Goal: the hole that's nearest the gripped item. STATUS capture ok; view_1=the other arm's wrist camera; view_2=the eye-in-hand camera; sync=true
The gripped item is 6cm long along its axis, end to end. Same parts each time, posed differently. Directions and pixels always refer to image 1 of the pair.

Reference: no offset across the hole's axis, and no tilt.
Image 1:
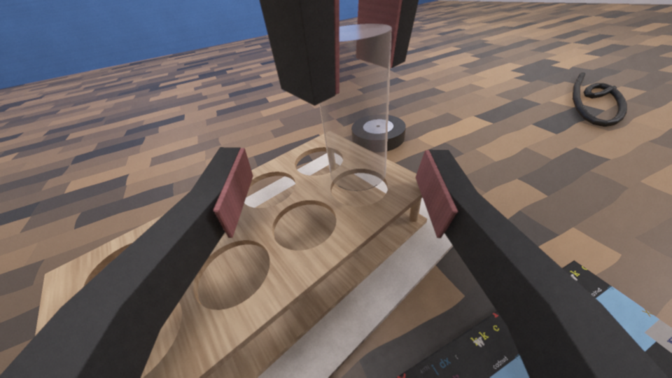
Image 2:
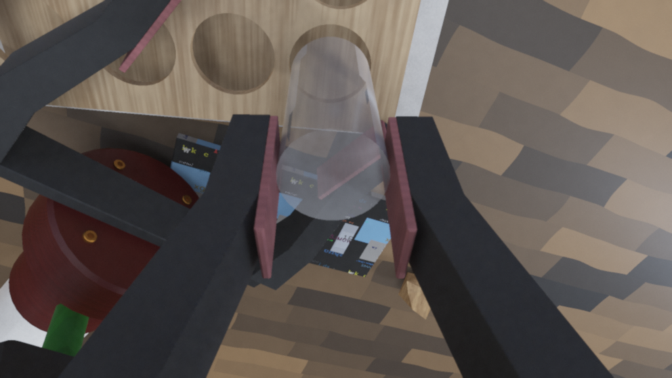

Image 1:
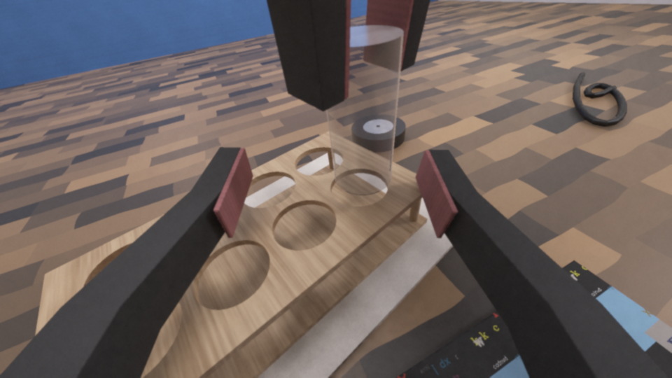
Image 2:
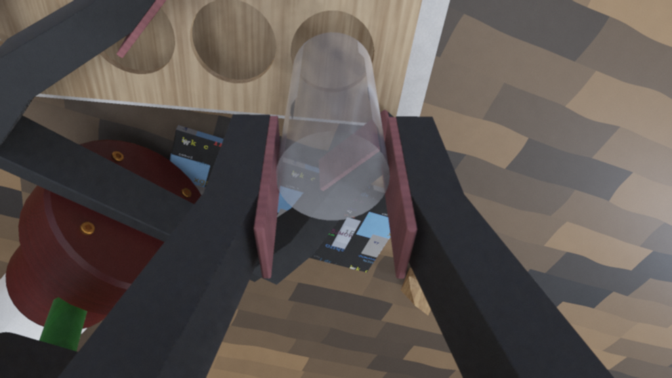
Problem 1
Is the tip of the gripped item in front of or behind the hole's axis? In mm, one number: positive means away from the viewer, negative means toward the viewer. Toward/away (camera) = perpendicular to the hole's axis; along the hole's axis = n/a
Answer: -2.1
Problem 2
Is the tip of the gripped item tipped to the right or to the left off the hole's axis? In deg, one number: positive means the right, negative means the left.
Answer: -1
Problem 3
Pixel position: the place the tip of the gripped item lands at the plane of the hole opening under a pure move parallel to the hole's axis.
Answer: x=363, y=188

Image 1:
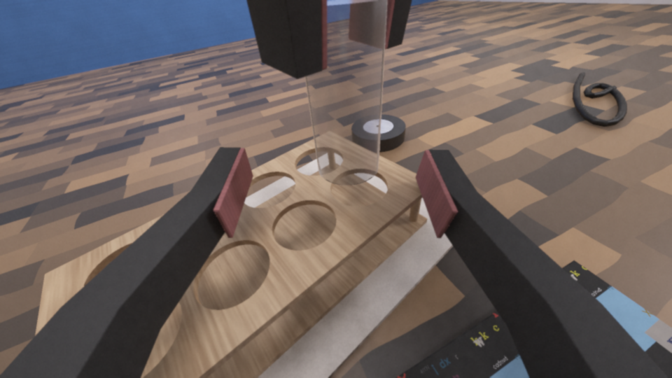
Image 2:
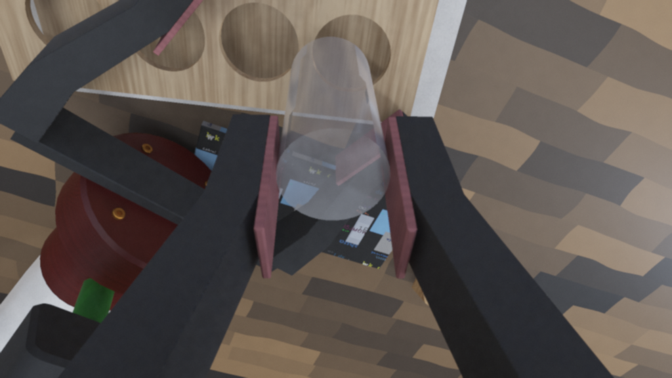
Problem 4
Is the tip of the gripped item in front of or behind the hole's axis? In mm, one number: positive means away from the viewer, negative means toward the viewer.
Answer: -5.9
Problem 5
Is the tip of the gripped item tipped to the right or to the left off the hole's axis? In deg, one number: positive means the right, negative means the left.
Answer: -2
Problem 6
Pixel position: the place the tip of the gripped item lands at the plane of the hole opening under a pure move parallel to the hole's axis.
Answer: x=350, y=194

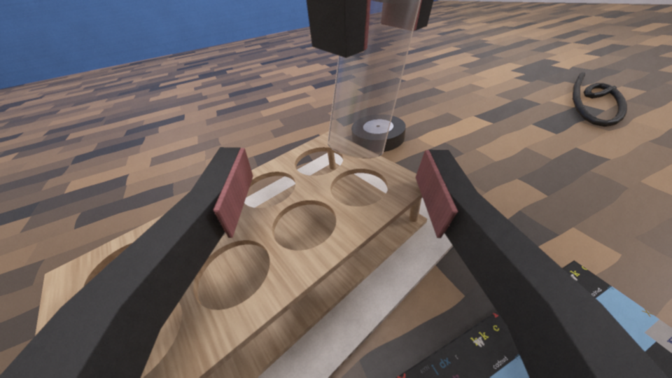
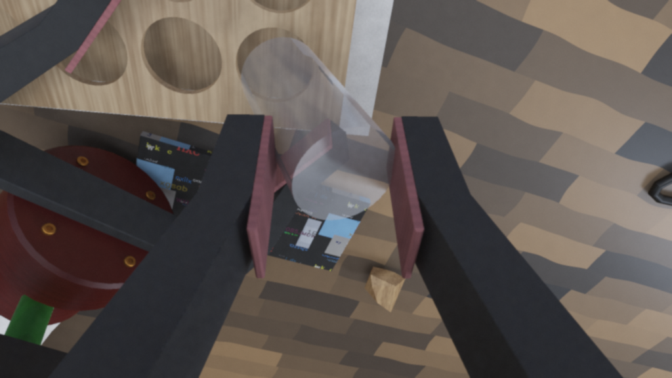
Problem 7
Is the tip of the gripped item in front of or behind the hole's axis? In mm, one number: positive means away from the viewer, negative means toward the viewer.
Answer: +5.9
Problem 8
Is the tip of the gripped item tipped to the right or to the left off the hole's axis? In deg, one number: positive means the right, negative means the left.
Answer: -14
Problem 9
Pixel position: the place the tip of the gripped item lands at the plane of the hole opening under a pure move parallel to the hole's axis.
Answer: x=356, y=178
